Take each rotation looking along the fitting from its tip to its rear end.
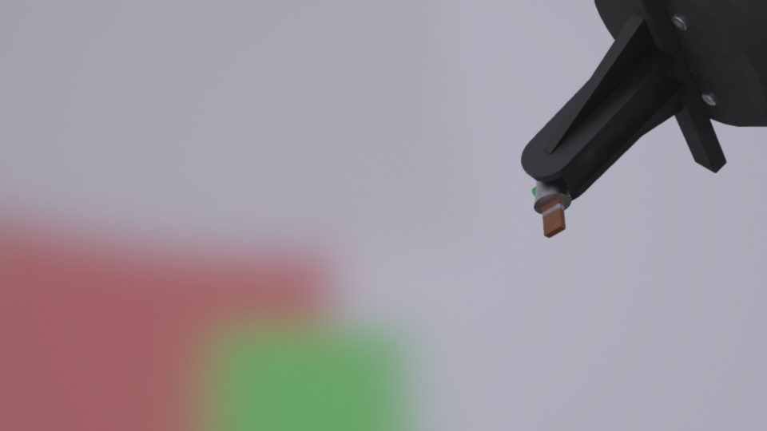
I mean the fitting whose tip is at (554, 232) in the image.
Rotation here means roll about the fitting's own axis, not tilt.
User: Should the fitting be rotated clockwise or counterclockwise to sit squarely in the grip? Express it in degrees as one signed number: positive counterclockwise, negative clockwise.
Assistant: -22.0

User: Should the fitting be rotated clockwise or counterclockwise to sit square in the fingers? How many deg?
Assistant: 22.0° clockwise
